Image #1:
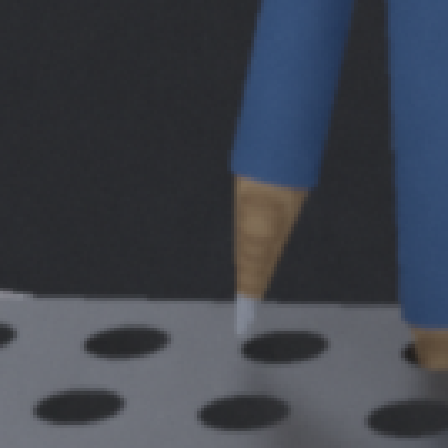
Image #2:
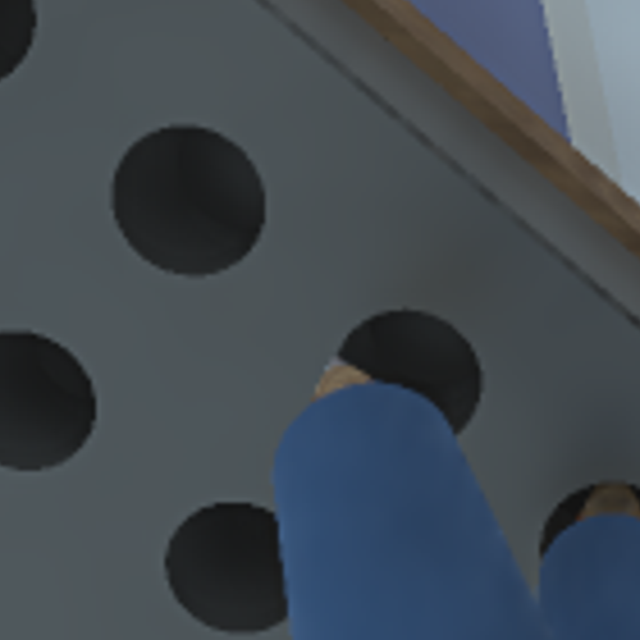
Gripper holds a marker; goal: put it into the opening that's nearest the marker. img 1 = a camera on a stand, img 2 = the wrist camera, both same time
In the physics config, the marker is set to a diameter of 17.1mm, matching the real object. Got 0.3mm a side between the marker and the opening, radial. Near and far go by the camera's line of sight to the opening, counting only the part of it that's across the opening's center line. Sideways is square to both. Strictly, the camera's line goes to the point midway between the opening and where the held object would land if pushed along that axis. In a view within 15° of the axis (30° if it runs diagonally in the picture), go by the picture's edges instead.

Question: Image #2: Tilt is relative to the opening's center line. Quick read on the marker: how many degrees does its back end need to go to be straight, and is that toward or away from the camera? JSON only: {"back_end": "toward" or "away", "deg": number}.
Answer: {"back_end": "away", "deg": 9}
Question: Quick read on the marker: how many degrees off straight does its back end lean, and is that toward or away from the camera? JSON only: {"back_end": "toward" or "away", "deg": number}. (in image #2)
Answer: {"back_end": "toward", "deg": 9}
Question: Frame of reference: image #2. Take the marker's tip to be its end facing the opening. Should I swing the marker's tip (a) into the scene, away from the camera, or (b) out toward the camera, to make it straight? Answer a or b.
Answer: b
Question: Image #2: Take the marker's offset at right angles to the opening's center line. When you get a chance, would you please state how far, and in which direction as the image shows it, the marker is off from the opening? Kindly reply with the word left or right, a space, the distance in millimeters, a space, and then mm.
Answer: left 8.2 mm
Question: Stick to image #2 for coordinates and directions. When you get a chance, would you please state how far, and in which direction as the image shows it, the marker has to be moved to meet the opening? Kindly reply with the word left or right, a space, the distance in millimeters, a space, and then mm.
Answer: right 8.2 mm
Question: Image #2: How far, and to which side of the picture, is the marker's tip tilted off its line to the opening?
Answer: 15° to the left
